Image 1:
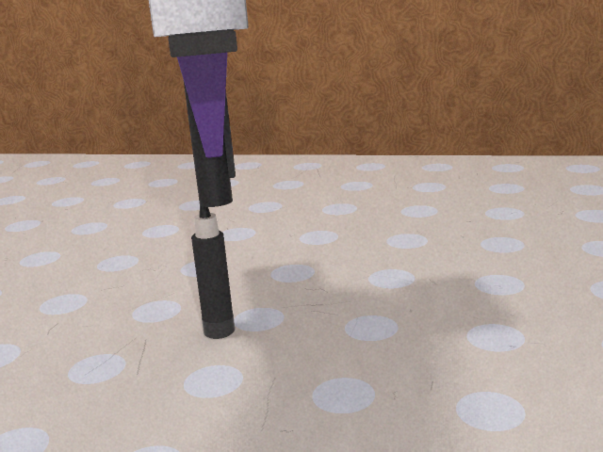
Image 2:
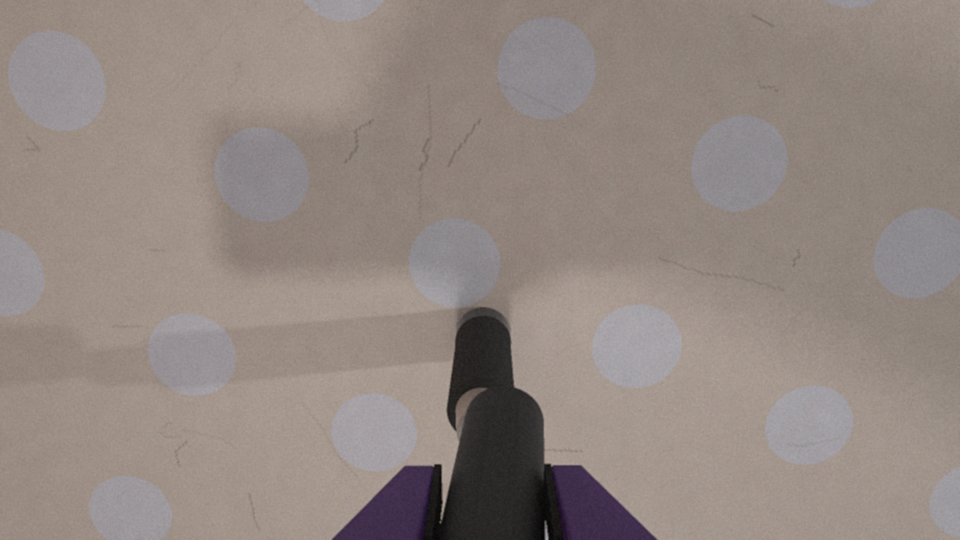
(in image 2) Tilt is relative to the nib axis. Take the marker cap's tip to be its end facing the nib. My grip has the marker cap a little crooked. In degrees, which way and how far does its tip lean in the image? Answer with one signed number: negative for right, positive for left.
-4°
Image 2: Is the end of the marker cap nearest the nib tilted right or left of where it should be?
right
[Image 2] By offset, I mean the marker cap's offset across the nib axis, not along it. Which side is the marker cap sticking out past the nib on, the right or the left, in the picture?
right
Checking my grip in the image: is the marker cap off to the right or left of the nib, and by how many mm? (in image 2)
Right, 4 mm
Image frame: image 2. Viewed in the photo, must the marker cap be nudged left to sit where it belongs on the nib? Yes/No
Yes
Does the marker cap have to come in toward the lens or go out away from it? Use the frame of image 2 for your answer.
out
